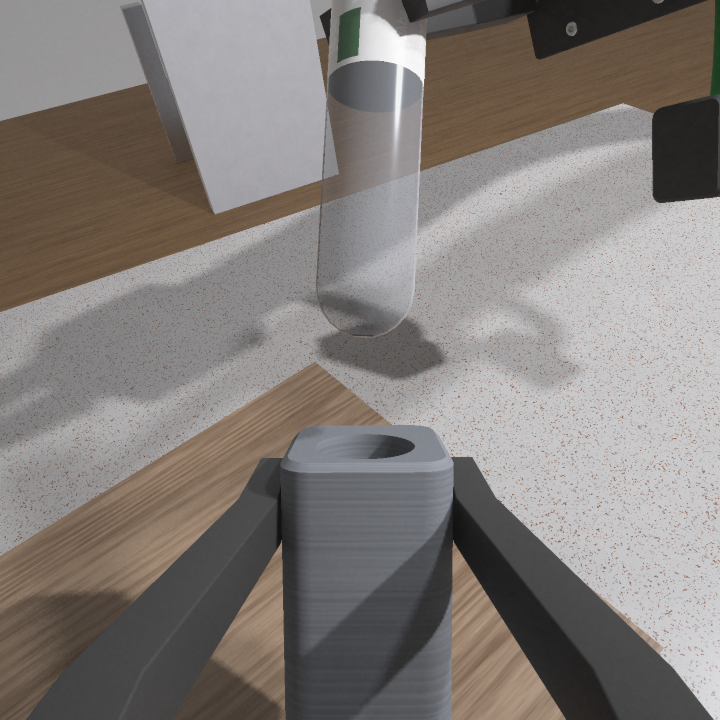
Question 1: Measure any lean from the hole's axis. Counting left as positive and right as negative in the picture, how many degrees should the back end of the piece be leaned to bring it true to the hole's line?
3°

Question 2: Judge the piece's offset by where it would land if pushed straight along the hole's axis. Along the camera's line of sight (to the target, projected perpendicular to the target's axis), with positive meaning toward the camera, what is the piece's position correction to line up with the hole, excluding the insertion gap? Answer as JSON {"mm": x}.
{"mm": -3}

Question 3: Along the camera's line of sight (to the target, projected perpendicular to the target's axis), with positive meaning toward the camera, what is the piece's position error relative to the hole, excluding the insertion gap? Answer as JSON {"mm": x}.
{"mm": 3}

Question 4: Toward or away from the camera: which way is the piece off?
Toward the camera

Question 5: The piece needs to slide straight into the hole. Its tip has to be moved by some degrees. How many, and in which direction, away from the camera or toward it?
9 degrees, away from the camera.
